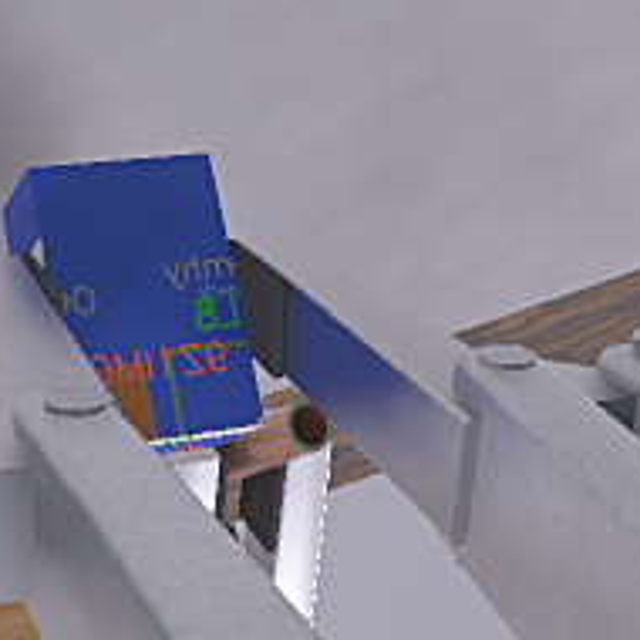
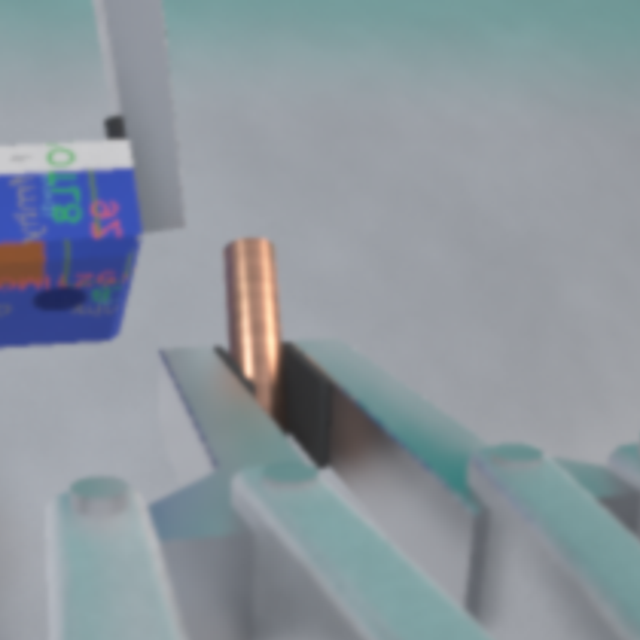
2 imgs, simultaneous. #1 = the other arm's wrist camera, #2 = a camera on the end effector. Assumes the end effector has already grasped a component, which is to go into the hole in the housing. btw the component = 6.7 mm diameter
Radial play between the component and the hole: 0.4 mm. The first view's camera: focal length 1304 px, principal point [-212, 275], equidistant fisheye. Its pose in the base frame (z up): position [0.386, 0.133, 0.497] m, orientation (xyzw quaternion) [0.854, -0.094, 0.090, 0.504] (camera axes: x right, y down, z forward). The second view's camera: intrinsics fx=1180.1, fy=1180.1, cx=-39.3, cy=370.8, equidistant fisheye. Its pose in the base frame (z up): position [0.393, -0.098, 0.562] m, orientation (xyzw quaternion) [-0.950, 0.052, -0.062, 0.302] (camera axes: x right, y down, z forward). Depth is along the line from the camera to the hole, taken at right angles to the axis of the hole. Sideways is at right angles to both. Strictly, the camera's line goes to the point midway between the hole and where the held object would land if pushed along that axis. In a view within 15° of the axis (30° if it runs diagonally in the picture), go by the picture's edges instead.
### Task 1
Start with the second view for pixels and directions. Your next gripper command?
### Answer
Swing the component's back end 6° right, pivoting on its tip. Shift the component 25.2 mm left and 7.9 mm away from the camera. Then slide it straight in.
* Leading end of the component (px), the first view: [309, 425]
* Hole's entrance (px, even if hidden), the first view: [114, 347]
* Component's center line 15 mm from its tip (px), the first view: [252, 448]
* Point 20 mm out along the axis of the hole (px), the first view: [71, 383]
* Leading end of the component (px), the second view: [249, 250]
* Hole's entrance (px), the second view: [59, 299]
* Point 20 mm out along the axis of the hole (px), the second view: [73, 442]
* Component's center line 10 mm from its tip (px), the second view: [253, 322]
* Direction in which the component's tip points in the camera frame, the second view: [0.04, -0.92, 0.38]
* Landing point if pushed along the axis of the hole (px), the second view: [248, 247]
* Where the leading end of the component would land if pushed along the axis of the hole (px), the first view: [311, 424]
